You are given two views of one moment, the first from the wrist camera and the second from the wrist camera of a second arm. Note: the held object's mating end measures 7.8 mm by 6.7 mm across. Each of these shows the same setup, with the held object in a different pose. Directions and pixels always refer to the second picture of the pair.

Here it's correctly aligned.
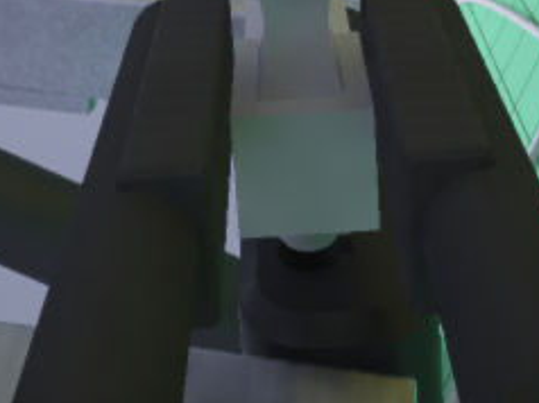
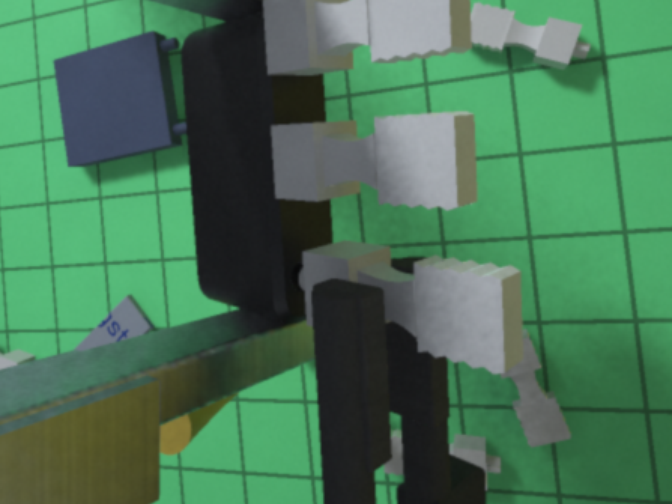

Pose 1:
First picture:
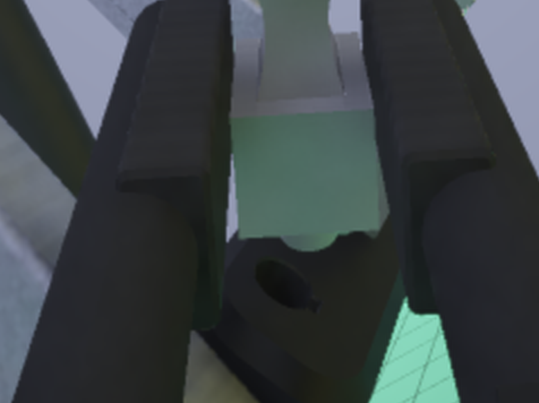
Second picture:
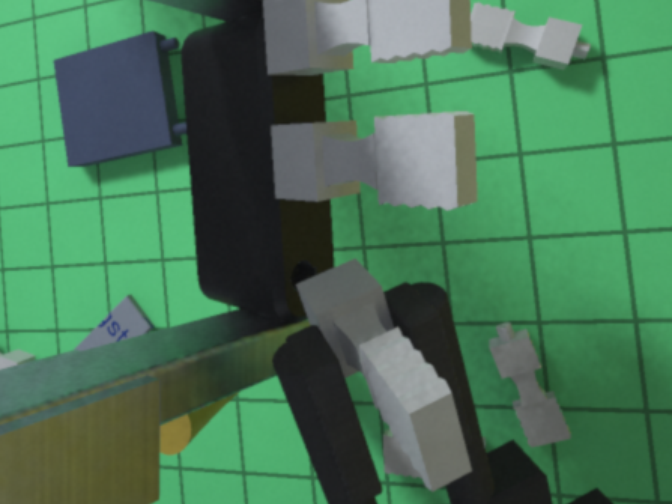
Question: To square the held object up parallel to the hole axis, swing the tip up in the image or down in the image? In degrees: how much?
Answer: 21 deg down
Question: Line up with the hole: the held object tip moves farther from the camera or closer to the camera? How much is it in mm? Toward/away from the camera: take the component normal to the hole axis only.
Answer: 0.7 mm closer
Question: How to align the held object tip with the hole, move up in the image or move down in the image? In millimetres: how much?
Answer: 1.9 mm up
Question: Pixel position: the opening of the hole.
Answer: (302, 276)
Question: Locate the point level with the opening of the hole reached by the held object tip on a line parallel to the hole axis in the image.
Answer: (303, 284)

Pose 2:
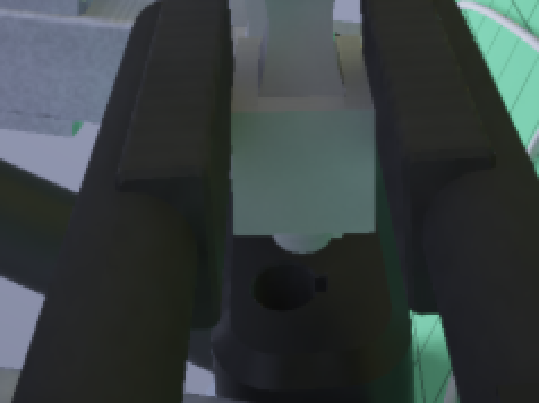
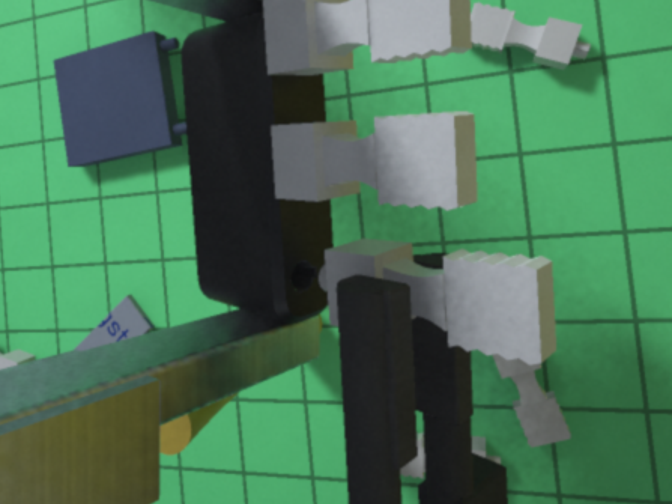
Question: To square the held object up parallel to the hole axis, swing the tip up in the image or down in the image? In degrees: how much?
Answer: 2 deg up
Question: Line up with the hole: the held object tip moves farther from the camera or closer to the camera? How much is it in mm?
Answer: 2.2 mm closer
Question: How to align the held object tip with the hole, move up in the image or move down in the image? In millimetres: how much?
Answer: 1.1 mm down
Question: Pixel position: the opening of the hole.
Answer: (302, 276)
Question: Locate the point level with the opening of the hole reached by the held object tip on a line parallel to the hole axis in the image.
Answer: (309, 273)

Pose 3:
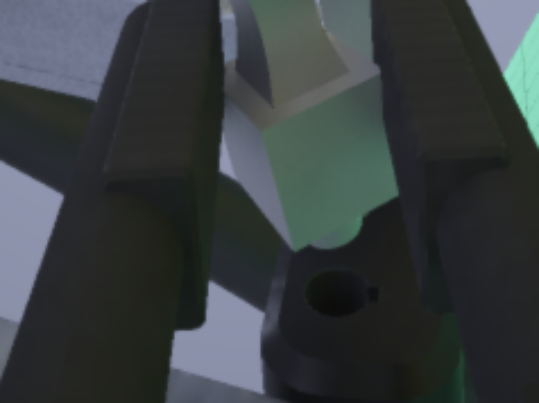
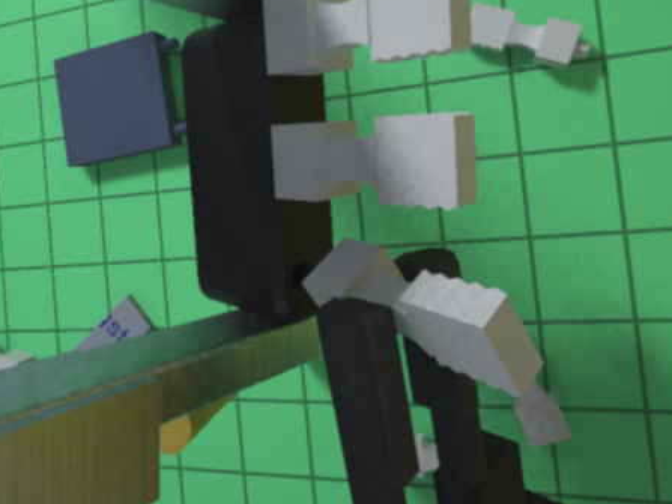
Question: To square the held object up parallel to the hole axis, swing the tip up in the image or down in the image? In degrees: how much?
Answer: 4 deg down
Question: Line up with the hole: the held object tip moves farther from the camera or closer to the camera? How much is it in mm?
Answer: 0.1 mm farther
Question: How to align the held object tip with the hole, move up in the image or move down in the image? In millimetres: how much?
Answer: 0.0 mm
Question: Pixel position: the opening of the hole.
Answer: (302, 276)
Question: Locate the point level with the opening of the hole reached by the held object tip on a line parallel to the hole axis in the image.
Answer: (302, 276)
